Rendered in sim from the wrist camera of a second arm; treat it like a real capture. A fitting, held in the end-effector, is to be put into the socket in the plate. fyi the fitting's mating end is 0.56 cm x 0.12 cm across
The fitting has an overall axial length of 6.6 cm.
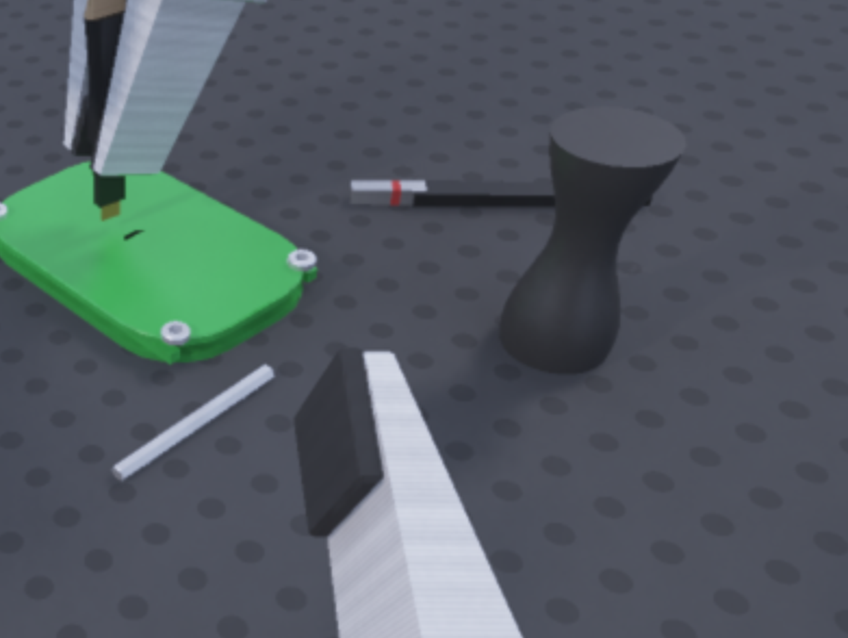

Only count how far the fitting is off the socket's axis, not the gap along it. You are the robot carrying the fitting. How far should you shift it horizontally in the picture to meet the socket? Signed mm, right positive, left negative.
+5.5 mm
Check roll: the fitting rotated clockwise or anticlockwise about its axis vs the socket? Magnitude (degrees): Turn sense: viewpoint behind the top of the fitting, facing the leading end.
Unclear from this view: somewhere between 30.0 degrees clockwise and 10.0 degrees anticlockwise. A closer look or another angle would help.
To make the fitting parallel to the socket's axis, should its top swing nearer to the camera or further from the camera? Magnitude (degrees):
further, 1.2 degrees
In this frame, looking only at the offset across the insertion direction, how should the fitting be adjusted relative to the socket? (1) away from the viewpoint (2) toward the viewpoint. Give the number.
2
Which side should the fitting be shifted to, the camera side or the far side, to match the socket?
The camera side, 3.3 mm.
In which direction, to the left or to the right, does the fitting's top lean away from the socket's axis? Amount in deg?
right, 1.1 degrees
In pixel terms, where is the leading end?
(109, 217)
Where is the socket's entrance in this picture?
(132, 234)
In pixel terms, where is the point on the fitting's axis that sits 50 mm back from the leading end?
(106, 23)
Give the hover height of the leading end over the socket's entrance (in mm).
3.2 mm
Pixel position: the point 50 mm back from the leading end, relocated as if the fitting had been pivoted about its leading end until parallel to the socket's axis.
(101, 21)
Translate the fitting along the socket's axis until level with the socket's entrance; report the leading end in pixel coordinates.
(110, 228)
